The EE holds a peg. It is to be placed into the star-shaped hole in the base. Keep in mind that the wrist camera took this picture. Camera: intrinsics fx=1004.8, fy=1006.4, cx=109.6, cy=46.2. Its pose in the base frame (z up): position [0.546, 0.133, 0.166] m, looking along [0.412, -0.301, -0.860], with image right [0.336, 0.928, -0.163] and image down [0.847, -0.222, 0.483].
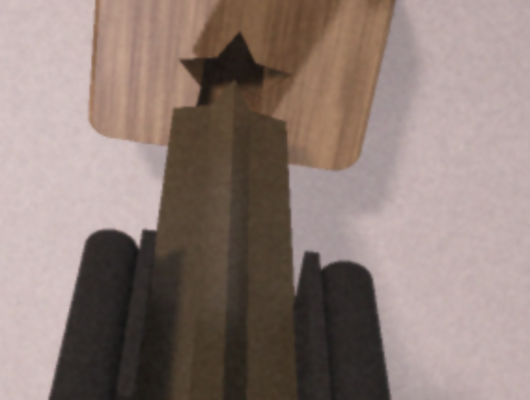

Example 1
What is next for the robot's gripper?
Swing the peg's tail end 2.0° to the left, pivoting on its tip. Move the peg 3 mm toward the viewer. Then slide it straight in.
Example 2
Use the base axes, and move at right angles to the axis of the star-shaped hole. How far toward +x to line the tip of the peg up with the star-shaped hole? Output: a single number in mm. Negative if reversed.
-3
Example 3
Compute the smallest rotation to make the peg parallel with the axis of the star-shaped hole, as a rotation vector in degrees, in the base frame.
[2, 0, 0]
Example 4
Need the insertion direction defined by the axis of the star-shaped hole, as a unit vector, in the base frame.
[0.00, 0.00, -1.00]
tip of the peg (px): [227, 129]
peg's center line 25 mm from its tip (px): [222, 227]
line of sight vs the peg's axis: 32.8°
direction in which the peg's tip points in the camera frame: [0.13, -0.47, 0.87]
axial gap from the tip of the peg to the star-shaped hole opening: 10 mm
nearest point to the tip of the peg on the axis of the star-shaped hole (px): [229, 113]
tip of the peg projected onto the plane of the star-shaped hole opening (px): [230, 98]
